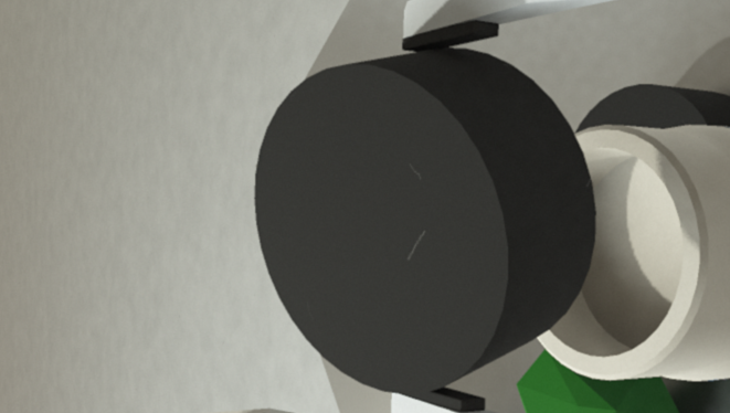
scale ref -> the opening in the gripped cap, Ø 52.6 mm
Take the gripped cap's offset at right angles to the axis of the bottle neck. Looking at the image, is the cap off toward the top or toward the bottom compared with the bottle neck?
It's off toward the top of the image.
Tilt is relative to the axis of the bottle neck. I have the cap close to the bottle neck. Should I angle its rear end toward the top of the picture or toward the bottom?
Top
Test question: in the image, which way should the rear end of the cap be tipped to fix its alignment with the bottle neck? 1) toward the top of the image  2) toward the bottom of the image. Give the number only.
1
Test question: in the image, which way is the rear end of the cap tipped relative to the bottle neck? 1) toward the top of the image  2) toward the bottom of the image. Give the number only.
2
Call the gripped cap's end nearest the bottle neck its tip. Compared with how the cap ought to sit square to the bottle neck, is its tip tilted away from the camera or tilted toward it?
Away from the camera
